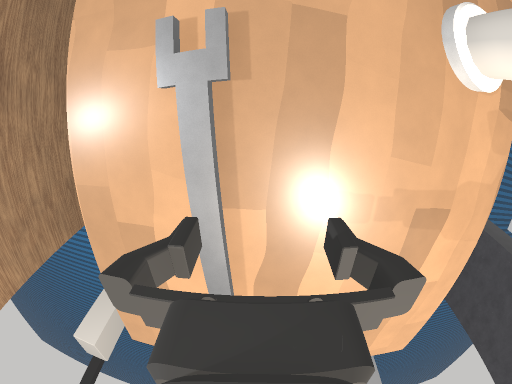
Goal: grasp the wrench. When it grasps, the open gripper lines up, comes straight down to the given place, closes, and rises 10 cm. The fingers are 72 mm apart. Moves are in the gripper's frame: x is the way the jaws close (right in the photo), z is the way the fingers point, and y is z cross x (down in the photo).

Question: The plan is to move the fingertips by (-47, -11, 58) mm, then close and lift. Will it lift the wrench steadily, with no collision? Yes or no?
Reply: Yes

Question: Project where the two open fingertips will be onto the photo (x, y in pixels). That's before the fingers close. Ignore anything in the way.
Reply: (163, 180) and (249, 180)

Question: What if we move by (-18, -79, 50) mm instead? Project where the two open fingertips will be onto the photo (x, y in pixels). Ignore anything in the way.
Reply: (185, 93) and (289, 89)
